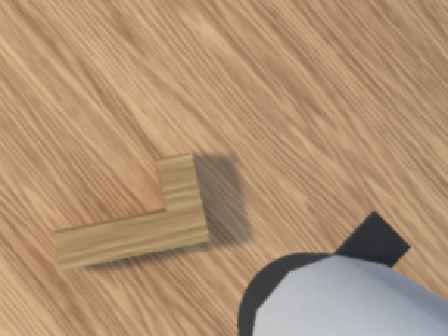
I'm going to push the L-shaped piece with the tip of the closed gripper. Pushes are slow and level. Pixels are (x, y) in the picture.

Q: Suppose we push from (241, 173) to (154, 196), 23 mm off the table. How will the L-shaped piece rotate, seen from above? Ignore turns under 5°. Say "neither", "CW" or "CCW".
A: CCW
